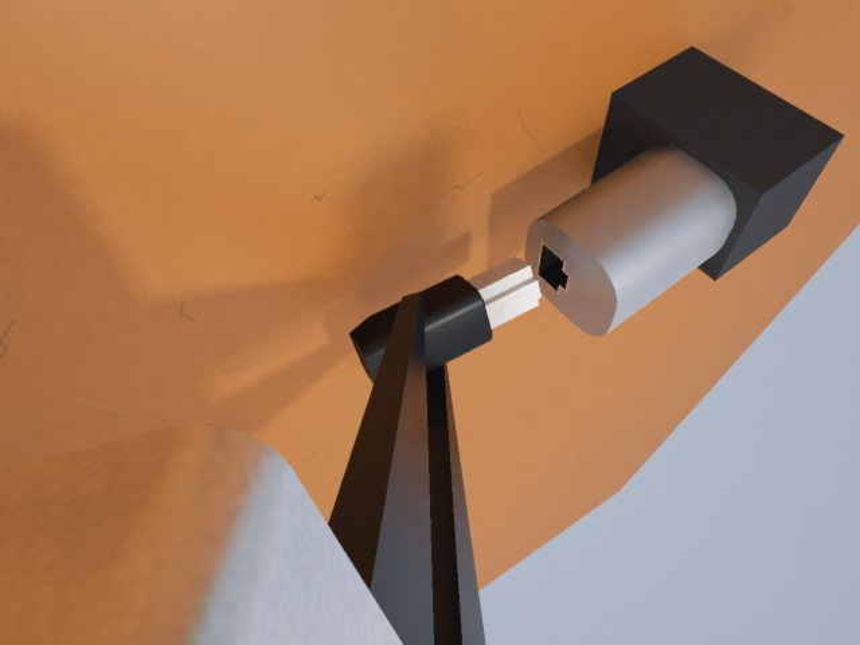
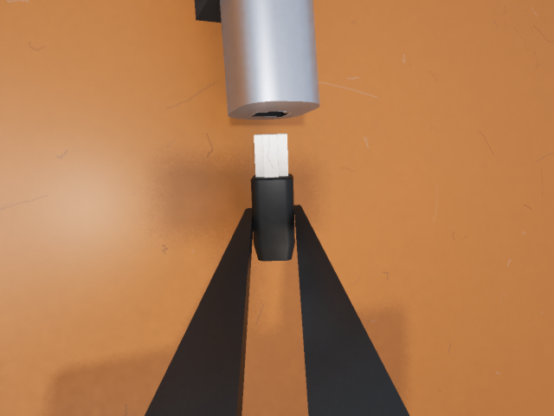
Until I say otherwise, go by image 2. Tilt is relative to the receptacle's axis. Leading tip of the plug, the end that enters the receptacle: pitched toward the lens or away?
Toward the lens
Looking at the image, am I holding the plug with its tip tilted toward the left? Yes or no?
No
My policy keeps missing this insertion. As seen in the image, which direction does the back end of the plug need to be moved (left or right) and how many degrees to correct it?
Right, 2 degrees
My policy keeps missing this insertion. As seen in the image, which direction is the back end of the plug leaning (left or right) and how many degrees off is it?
Left, 2 degrees
